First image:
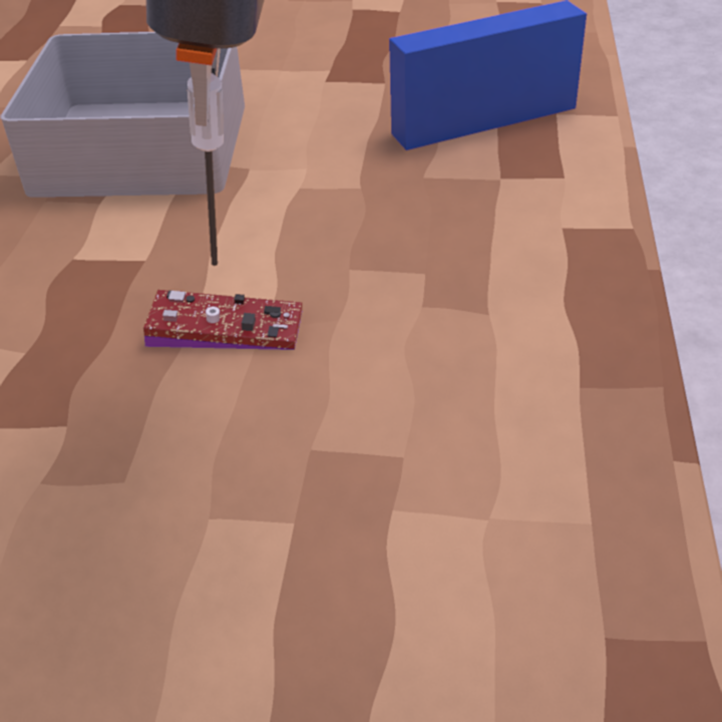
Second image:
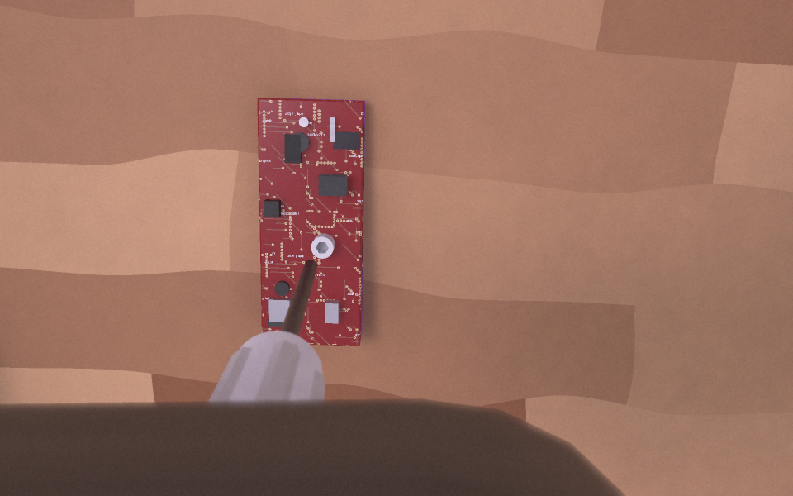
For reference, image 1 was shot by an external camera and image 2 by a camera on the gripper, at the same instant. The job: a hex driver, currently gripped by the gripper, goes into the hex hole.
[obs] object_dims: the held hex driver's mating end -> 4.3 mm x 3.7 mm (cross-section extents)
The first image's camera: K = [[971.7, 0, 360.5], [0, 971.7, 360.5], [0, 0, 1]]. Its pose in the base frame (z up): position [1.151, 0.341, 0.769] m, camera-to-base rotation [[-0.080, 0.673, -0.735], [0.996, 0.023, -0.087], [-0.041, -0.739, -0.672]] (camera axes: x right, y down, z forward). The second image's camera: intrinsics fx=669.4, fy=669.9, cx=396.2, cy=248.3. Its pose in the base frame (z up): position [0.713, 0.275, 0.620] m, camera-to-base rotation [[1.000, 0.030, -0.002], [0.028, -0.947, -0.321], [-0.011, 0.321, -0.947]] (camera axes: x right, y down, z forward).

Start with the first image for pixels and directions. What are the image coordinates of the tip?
(214, 264)

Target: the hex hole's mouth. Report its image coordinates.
(212, 311)

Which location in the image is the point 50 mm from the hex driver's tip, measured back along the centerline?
(210, 197)

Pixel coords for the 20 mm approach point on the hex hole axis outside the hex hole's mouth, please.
(210, 286)

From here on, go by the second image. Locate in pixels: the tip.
(310, 265)

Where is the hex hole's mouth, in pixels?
(322, 247)

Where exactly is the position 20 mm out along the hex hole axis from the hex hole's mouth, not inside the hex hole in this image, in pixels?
(315, 261)

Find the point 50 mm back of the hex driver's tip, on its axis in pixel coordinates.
(296, 313)

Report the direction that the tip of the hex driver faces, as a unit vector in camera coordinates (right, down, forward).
[-0.05, -0.21, 0.98]

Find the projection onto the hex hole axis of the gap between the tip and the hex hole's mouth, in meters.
0.0383 m

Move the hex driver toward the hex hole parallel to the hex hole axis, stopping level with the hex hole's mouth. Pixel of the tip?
(324, 238)

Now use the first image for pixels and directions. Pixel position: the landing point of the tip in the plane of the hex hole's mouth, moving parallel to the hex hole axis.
(217, 312)

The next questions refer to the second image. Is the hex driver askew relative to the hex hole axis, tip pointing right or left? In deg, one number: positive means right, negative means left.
-3

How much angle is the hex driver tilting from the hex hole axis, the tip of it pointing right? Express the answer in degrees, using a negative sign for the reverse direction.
-3

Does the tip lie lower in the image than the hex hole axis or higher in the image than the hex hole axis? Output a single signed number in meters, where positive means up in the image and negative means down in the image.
0.0035

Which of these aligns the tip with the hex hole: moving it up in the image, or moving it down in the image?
Down

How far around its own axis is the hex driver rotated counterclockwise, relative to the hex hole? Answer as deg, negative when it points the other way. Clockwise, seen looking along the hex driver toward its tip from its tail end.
3

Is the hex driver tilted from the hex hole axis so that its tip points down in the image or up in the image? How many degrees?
Down, 1°

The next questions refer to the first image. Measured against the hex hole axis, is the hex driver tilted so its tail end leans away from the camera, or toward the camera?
Toward

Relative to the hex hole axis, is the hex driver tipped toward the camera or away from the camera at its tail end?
Toward
